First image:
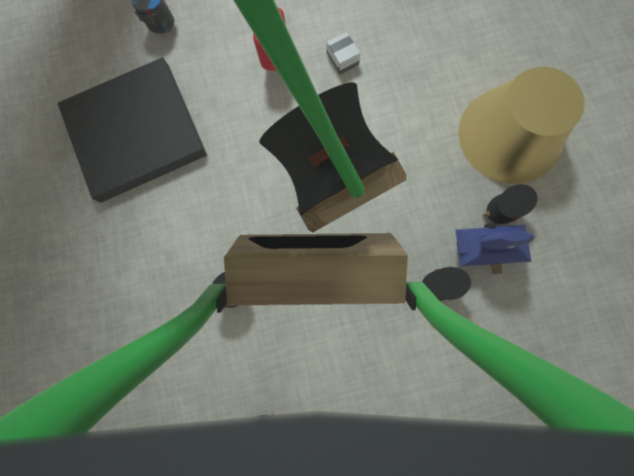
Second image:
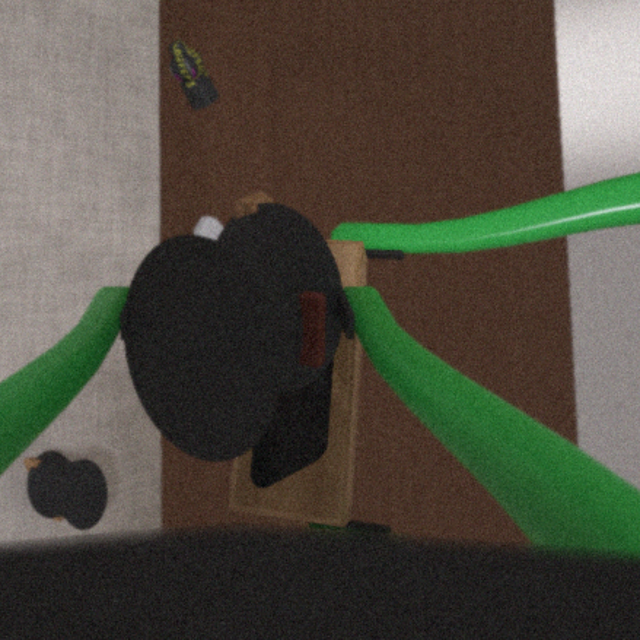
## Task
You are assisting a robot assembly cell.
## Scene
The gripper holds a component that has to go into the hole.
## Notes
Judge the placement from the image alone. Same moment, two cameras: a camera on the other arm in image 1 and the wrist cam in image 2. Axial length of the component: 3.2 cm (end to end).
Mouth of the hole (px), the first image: [307, 241]
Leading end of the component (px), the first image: [358, 206]
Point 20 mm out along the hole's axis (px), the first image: [306, 176]
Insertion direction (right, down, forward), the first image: [0.01, 0.96, 0.27]
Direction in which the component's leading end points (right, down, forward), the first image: [0.49, 0.87, 0.01]
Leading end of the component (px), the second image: [287, 288]
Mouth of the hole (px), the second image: [295, 383]
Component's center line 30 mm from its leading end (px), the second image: [203, 346]
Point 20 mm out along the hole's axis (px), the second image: [277, 372]
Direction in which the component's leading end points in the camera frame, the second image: [0.46, -0.17, 0.87]
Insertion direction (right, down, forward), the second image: [0.21, 0.32, 0.92]
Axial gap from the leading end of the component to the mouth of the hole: 10.5 mm
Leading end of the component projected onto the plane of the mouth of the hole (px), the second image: [296, 299]
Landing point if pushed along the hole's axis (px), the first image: [358, 240]

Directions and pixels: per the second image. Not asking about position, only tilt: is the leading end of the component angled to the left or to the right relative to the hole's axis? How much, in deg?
Right, 16°

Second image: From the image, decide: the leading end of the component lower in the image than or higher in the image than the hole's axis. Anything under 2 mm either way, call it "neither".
Higher

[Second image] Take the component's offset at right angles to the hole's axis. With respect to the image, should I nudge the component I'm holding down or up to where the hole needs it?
down

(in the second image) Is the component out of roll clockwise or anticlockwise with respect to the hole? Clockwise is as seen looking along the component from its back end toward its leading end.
Clockwise

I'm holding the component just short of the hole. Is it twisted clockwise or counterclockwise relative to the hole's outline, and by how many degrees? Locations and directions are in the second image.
Clockwise, 3 degrees.

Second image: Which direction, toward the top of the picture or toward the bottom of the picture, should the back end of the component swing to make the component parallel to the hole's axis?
Up

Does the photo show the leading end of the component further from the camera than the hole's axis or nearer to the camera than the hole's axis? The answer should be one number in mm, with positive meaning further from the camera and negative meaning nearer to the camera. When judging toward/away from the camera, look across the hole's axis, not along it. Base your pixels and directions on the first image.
+2.0
